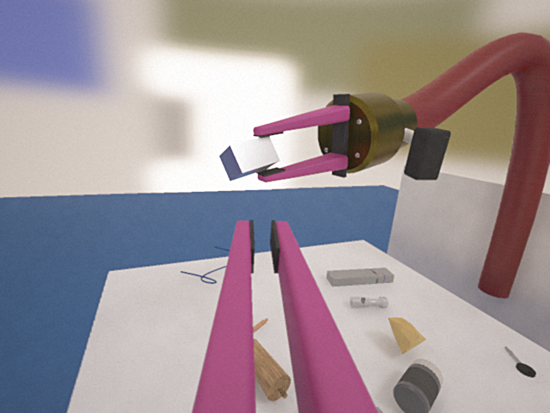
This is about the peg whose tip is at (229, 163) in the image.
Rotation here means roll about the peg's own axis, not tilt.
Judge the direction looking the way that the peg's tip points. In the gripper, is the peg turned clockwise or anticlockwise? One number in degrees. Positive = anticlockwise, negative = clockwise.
-29

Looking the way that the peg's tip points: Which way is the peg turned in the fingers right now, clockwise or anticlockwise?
Clockwise

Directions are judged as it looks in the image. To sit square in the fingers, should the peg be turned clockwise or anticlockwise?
Clockwise

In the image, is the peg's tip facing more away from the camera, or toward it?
Toward
